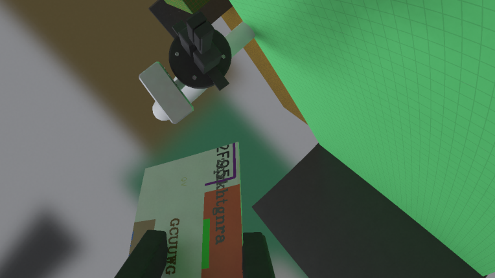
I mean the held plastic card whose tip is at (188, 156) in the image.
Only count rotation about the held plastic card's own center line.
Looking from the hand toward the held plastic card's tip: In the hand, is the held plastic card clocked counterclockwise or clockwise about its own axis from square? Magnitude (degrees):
Counterclockwise, 23.6 degrees

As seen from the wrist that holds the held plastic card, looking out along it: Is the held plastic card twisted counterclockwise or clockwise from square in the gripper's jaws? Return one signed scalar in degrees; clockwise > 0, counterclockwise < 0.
-23.6

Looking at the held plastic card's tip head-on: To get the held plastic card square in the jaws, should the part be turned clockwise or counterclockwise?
Counterclockwise

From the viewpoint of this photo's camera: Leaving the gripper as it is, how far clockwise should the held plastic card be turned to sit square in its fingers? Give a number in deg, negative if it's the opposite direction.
23.6
